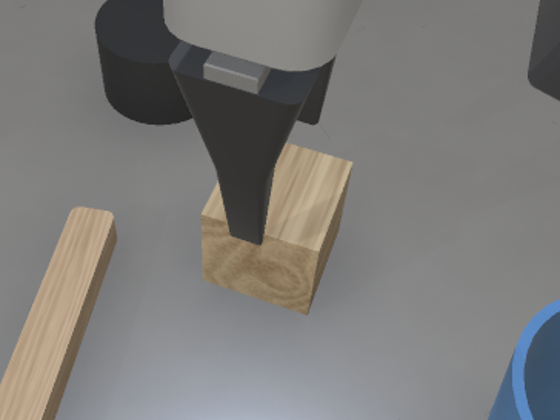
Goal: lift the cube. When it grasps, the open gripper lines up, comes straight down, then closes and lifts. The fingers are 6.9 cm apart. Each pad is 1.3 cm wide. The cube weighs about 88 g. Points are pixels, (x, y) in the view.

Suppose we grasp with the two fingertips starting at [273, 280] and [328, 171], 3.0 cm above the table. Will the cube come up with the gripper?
Yes
